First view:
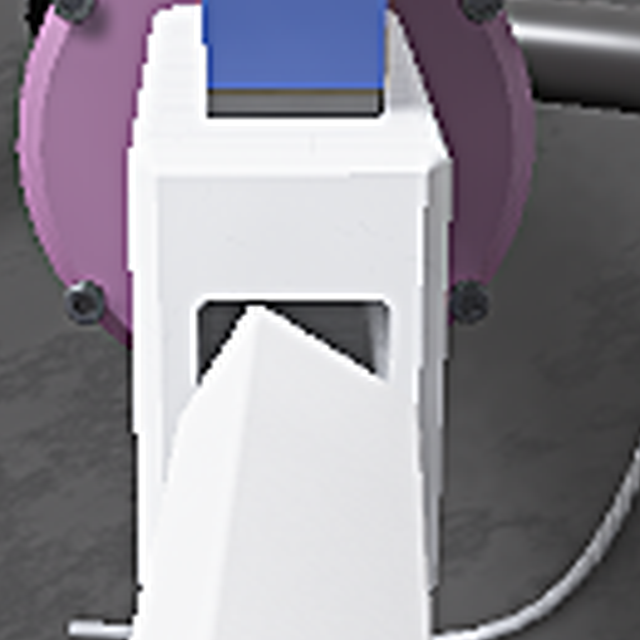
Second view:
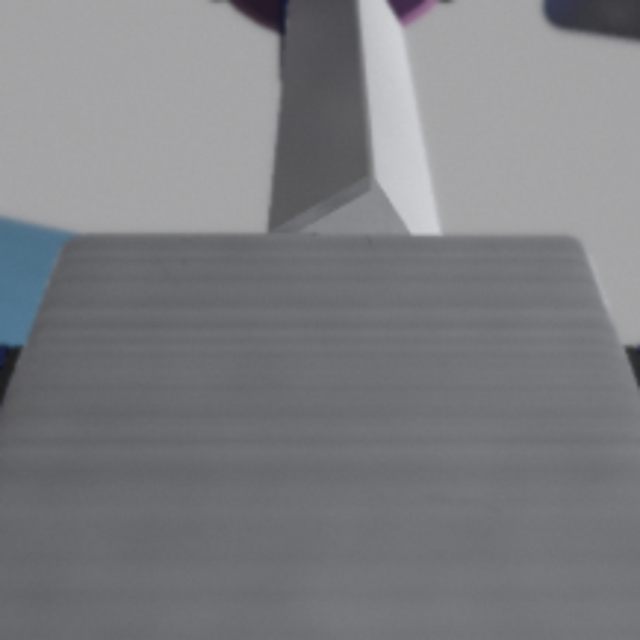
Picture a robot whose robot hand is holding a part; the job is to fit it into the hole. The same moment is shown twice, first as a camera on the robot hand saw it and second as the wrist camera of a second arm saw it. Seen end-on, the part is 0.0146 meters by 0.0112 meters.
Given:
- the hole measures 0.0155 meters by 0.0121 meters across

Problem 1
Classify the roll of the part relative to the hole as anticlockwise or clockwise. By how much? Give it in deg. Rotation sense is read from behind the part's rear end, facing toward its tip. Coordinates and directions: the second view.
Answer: clockwise, 32 degrees
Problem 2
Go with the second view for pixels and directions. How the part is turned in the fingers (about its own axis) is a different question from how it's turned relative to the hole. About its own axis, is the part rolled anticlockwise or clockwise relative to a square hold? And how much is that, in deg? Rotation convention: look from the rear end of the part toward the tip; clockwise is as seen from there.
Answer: clockwise, 32 degrees
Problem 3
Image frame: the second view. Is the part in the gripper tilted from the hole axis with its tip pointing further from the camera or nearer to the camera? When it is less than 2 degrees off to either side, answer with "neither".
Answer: nearer
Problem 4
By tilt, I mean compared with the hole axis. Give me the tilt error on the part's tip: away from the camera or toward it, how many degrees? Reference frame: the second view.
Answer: Toward the camera, 3°
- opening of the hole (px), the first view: (293, 372)
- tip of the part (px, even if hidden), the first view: (298, 410)
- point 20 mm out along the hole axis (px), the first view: (300, 460)
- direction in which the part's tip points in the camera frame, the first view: [0.03, -0.46, 0.89]
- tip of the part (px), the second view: (360, 274)
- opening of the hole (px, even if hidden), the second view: (344, 359)
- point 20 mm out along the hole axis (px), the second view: (341, 241)
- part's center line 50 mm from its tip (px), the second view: (350, 93)
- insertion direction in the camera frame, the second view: [0.02, 0.46, -0.89]
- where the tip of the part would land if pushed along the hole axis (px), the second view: (364, 358)
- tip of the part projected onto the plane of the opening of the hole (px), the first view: (294, 353)
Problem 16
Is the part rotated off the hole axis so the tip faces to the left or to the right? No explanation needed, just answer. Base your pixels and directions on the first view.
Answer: right
